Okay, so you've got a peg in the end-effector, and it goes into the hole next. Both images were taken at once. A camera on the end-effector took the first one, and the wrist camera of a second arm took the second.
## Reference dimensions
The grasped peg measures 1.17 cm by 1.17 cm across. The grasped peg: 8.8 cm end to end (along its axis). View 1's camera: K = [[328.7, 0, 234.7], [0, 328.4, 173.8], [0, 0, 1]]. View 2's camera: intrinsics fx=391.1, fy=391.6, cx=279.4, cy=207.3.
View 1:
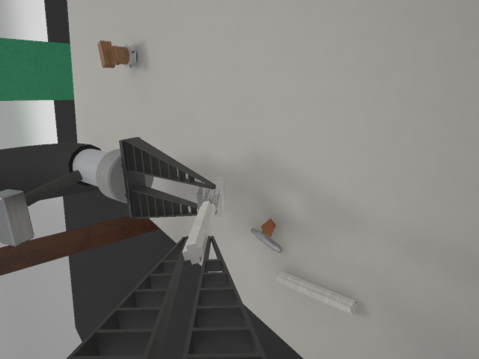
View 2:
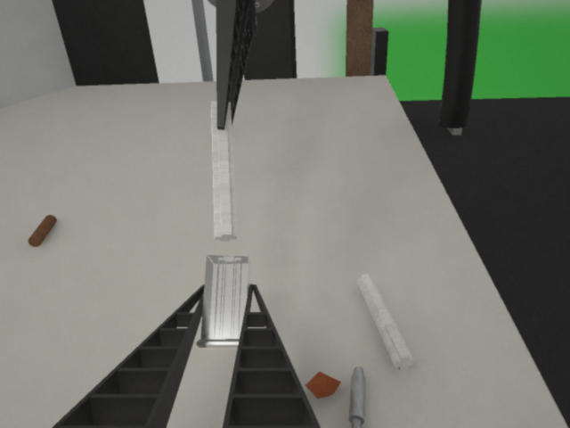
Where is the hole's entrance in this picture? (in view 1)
[209, 206]
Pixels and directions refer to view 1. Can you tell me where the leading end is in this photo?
[208, 207]
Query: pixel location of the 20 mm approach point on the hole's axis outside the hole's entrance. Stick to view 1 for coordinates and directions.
[207, 215]
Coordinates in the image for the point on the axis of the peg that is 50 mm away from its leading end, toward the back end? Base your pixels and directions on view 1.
[201, 229]
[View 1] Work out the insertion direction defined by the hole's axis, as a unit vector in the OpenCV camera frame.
[0.01, -0.28, 0.96]
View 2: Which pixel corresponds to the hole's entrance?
[230, 259]
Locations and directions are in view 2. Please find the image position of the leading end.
[225, 238]
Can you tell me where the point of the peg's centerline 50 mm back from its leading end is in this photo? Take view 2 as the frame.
[222, 157]
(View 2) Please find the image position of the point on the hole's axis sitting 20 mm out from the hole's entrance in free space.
[231, 223]
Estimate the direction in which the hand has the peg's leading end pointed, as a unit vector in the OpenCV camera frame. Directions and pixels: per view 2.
[0.09, 0.93, -0.37]
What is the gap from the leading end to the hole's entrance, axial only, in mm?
11.7 mm
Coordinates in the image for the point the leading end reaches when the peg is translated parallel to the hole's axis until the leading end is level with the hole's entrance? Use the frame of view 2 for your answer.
[224, 259]
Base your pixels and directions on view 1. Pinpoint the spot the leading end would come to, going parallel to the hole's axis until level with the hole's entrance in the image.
[209, 202]
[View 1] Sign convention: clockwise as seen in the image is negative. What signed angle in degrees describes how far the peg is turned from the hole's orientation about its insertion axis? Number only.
13
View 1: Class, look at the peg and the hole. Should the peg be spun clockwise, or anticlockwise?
clockwise
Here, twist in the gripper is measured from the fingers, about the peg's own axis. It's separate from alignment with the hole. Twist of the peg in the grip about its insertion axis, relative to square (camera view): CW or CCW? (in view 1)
CCW
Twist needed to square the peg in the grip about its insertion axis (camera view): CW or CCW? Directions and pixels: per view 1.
CW
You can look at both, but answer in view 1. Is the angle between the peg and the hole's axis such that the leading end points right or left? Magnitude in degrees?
Right, 1°
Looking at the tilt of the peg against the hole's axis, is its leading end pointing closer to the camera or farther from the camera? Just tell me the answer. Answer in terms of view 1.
Farther
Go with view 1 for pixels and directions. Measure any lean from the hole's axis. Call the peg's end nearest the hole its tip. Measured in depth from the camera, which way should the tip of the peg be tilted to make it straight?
Toward the camera
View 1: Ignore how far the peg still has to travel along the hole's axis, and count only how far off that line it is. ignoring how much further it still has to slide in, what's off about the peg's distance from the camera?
it's too close
